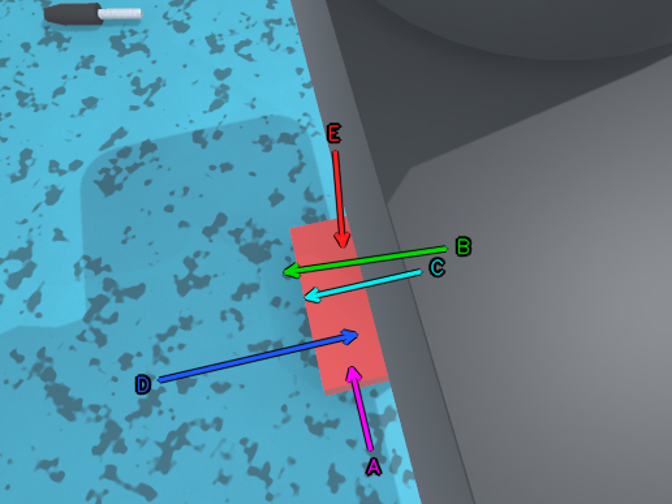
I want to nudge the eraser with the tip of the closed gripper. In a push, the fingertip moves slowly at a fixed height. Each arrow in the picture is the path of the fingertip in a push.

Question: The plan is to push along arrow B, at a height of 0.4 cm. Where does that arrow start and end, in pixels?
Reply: From [445, 248] to [286, 272]

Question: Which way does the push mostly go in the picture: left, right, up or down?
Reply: left

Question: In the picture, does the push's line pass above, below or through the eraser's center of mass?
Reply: Above it

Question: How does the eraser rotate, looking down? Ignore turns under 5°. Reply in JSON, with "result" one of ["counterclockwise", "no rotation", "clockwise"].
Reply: {"result": "counterclockwise"}
